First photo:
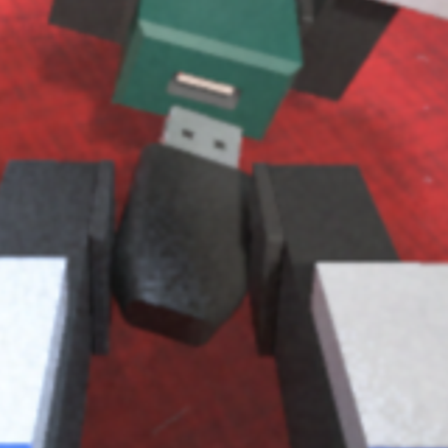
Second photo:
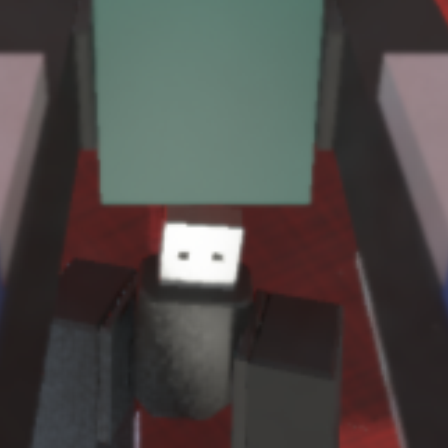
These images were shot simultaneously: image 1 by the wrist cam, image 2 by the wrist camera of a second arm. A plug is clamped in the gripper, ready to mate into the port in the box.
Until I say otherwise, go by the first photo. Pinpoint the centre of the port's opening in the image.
(204, 90)
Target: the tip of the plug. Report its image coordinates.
(203, 125)
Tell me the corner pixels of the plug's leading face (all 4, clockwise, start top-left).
(172, 104), (242, 128), (232, 147), (164, 123)
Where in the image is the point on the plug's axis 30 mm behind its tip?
(177, 270)
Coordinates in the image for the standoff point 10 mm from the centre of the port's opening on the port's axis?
(202, 130)
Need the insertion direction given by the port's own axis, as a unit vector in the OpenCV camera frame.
[0.06, -0.64, 0.77]
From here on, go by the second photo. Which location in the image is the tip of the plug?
(204, 215)
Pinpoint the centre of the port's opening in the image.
(204, 166)
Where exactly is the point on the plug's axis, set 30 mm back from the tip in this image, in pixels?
(184, 363)
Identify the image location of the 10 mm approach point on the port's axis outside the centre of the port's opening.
(204, 220)
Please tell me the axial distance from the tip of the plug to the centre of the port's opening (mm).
9.0 mm
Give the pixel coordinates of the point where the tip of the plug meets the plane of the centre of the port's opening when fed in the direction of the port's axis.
(204, 166)
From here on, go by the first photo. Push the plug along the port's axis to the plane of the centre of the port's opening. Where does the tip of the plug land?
(204, 90)
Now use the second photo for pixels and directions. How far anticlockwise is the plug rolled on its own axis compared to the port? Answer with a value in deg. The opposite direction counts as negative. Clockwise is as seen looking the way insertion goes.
-1
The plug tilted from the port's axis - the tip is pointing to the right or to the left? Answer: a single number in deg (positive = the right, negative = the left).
6
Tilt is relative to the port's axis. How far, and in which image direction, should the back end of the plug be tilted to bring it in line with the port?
6° to the right
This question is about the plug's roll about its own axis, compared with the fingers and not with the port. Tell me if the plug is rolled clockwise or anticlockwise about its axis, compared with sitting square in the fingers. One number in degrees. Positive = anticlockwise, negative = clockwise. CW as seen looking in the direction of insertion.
-17
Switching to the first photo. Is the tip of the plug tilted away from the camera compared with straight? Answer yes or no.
yes
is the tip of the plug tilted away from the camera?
yes
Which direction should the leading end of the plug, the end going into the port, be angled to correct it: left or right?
left
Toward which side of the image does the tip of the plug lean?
Right
